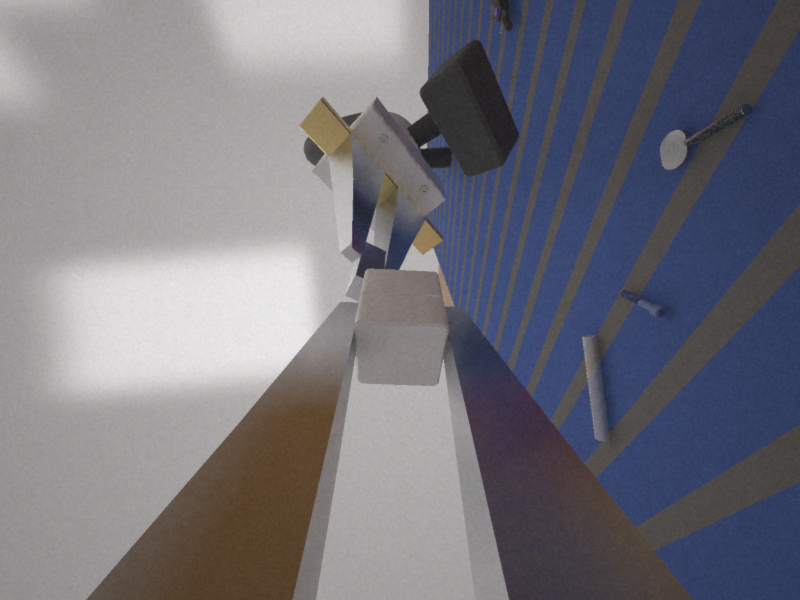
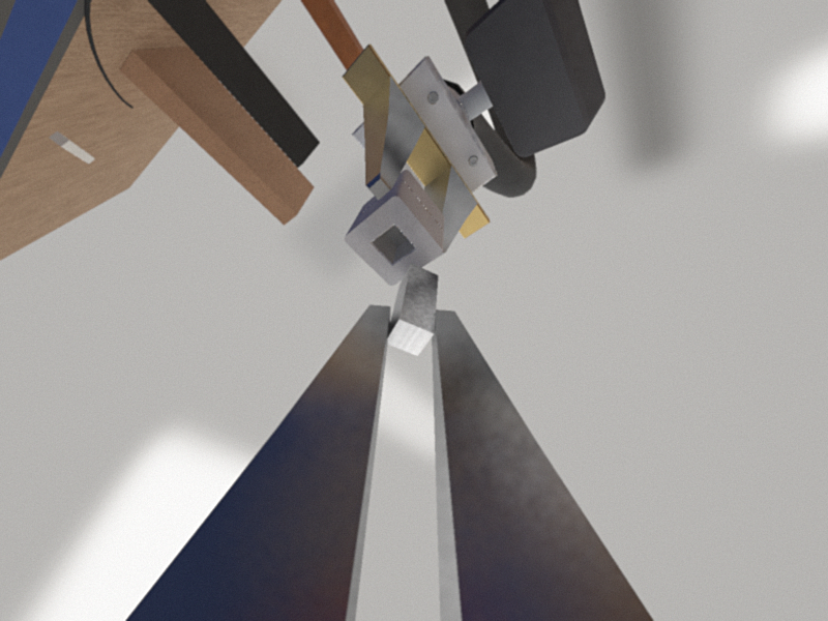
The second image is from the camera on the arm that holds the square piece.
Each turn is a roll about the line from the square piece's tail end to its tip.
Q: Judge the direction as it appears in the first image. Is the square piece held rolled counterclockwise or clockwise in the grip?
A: Counterclockwise
